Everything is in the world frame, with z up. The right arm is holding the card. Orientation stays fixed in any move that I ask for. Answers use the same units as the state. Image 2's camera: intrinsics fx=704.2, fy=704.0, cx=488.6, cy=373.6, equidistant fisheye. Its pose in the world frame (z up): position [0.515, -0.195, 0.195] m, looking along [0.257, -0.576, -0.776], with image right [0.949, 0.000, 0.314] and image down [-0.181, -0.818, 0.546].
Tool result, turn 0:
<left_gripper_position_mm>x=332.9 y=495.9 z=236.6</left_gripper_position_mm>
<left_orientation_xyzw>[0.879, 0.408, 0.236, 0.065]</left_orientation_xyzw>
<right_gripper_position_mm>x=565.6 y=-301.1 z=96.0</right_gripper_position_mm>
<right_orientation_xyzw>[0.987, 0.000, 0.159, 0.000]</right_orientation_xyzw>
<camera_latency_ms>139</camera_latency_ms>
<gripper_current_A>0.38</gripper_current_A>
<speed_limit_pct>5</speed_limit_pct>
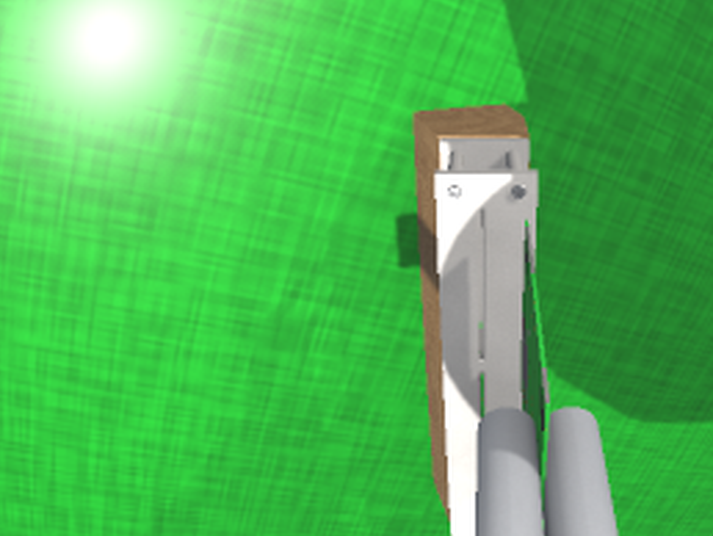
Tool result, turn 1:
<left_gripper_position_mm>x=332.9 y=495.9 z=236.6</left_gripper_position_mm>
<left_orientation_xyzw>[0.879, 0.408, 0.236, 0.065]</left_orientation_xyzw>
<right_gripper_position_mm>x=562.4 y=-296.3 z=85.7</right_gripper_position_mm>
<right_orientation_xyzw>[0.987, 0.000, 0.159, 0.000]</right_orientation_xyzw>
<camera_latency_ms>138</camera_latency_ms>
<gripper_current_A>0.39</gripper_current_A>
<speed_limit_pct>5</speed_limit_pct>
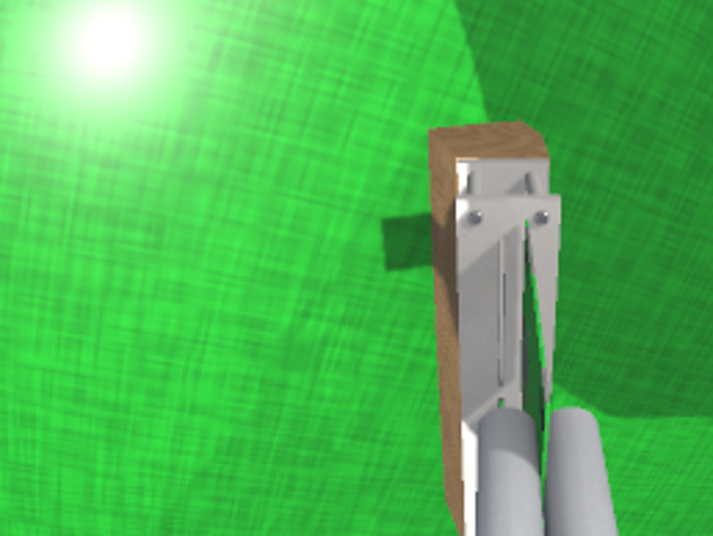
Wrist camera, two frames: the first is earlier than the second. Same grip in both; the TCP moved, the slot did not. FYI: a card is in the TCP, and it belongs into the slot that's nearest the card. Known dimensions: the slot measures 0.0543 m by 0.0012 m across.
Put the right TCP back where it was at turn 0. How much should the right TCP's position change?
x=3.2 y=-4.8 z=10.3
